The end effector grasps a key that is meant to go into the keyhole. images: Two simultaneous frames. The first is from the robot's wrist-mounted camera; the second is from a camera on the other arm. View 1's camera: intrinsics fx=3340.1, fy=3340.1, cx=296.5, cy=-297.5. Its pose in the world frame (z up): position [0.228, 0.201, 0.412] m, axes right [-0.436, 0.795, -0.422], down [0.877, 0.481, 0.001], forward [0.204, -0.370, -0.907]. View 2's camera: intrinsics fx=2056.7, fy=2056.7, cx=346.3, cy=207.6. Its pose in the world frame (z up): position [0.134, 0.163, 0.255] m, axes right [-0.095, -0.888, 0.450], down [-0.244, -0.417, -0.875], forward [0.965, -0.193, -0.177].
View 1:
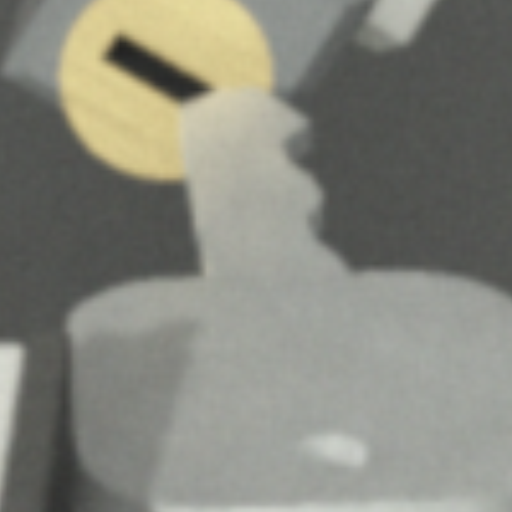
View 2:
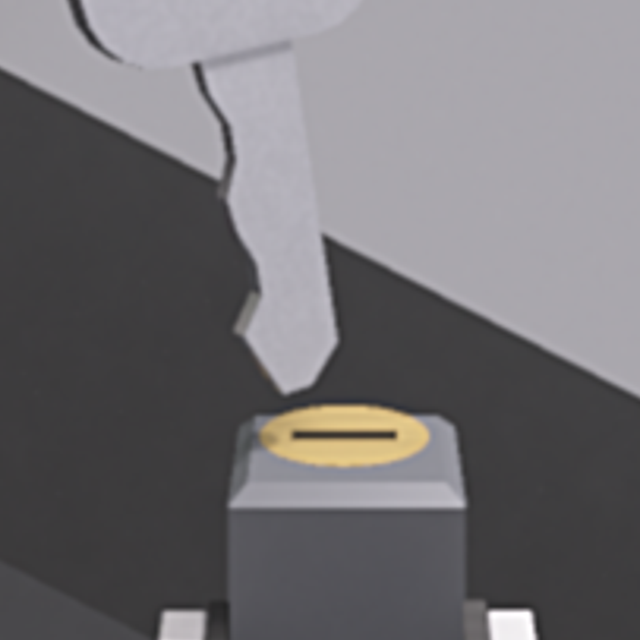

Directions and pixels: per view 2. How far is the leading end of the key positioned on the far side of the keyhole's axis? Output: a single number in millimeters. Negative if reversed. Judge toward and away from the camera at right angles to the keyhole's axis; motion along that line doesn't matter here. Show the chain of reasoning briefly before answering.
View 2: tip at (292, 386), keyhole at (344, 435)
View 1: tip at (240, 102), keyhole at (166, 77)
Let g be the gap along the axis, d the offset away from view 2's camera, and s the offset to the right in view 2
s ≈ -4.5 mm
In view 2 it looks 4.1 mm out along the axis: 0.94 g + 0.35 d = 4.1
In view 1 it looks 0.8 mm out along the axis: 0.33 g + 0.88 d - 0.34 s = 0.8
Solving: g = 5.4 mm, d = -2.9 mm
Final answer: -2.9
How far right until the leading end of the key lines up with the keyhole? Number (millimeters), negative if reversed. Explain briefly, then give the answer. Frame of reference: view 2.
Tip at (292, 386), keyhole at (344, 435)
Gap along the axis ≈ 5.5 mm
Pushed straight in, it lands at (292, 447)
Its miss has a component of 51.7 px left
Scale that way ≈ 11.57 px/mm
Offset = 51.7 / 11.57 = 4.5 mm
Final answer: 4.5
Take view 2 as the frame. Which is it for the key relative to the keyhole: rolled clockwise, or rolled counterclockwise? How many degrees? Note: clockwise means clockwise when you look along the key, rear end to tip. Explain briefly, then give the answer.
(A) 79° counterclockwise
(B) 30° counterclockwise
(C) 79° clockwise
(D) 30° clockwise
Across its tip, its midline runs from (278, 390) to (305, 382)
Matched to the keyhole, that would run from (276, 388) to (307, 384)
So it's rolled about 30° counterclockwise
Final answer: B
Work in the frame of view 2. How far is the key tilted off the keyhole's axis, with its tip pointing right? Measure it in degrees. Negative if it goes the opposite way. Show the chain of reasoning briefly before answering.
Tip at (292, 386)
30 mm back along its center line: (237, 41)
If it were straight, that would be at (289, 37)
The difference has a component of 52.2 px left
At about 12.28 px/mm, that's 52.2 / 12.28 = 4.3 mm
Its rear end leans asin(4.3 / 30) = 8° that way, so its tip points right
Final answer: 8
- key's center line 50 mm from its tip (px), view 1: (326, 470)
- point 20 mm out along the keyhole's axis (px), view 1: (148, 181)
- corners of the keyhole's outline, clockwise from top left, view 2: (291, 430), (396, 430), (397, 440), (290, 440)
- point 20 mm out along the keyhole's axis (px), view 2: (344, 213)
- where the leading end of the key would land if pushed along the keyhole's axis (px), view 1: (242, 75)
